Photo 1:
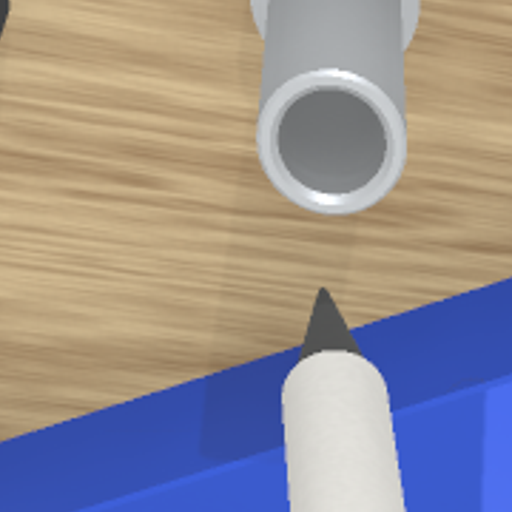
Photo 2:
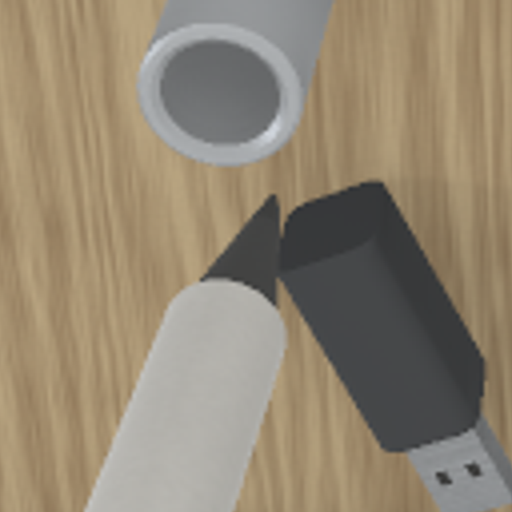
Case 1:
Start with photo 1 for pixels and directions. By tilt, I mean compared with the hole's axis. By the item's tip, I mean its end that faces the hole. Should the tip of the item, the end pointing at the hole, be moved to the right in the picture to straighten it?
Yes
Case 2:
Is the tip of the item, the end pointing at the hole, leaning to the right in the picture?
No
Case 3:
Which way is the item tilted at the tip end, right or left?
Left
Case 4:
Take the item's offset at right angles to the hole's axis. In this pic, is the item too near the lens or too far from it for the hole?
Too far
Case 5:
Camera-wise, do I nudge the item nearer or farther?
nearer
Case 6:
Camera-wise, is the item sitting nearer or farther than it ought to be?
farther
